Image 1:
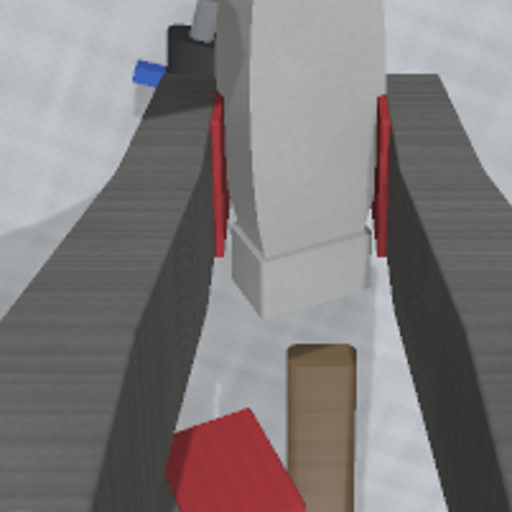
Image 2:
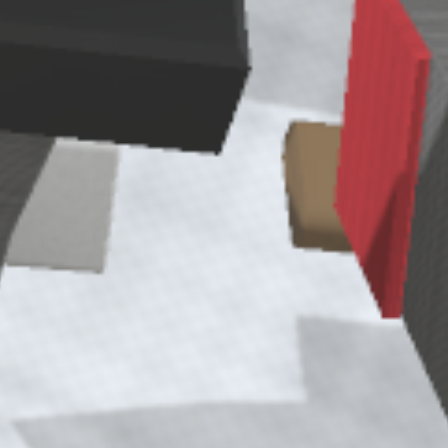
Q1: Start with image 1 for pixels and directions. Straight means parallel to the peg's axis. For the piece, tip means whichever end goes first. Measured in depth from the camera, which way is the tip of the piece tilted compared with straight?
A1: Toward the camera
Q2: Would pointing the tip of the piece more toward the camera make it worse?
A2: Yes
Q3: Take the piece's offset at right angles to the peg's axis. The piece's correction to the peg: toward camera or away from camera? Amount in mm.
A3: Away from camera, 5 mm.
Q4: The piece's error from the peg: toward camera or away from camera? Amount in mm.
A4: Toward camera, 5 mm.
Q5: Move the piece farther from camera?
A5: Yes
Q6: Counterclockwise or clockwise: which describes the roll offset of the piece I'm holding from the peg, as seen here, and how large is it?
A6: Counterclockwise, 26°.
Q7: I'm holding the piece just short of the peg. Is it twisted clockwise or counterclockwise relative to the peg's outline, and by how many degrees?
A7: Counterclockwise, 26 degrees.
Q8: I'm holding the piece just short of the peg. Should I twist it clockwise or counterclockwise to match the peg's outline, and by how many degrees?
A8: Clockwise, 26 degrees.
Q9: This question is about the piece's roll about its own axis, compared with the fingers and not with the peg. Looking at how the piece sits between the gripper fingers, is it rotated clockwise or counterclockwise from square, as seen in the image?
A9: Counterclockwise
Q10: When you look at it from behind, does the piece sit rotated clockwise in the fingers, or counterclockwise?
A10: counterclockwise
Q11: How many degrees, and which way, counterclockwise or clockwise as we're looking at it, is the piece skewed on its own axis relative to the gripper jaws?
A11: 26 degrees counterclockwise
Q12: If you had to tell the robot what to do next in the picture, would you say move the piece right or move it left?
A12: I'd say move it right.
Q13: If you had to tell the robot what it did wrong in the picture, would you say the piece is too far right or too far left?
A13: I'd say it's too far left.
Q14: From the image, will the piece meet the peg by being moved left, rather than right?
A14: No
